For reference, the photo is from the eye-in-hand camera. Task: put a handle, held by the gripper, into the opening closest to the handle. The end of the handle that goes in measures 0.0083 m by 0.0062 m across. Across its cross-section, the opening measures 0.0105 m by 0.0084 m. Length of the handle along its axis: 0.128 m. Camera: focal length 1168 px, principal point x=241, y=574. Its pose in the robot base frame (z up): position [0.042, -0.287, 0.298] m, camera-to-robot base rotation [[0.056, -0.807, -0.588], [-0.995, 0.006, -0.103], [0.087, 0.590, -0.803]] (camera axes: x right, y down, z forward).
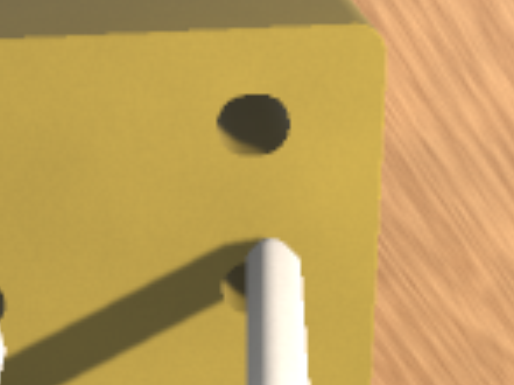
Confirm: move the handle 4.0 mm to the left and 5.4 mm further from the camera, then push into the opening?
Not yet. Swing the handle's rear end 7° to the right and 8° nearer to the camera, pivoting on its leading end. Roll it 25° anticlockwise, as seen from its rear end. Then make that move, and guide it straight in.
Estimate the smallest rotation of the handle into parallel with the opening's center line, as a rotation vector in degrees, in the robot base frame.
[4, 9, 0]
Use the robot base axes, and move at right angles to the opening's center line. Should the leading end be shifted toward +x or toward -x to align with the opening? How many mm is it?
-x, 6.4 mm
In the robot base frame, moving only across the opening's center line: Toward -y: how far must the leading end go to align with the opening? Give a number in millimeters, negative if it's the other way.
-2.1
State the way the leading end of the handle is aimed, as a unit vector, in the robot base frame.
[0.16, -0.08, -0.98]
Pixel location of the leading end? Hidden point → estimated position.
x=273, y=250
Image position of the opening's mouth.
x=255, y=288
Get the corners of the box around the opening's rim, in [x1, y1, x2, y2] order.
[222, 261, 289, 313]
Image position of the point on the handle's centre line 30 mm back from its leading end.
x=277, y=367
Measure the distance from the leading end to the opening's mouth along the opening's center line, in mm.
1.1 mm
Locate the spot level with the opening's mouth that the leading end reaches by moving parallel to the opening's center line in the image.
x=272, y=247
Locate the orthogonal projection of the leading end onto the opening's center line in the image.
x=256, y=290
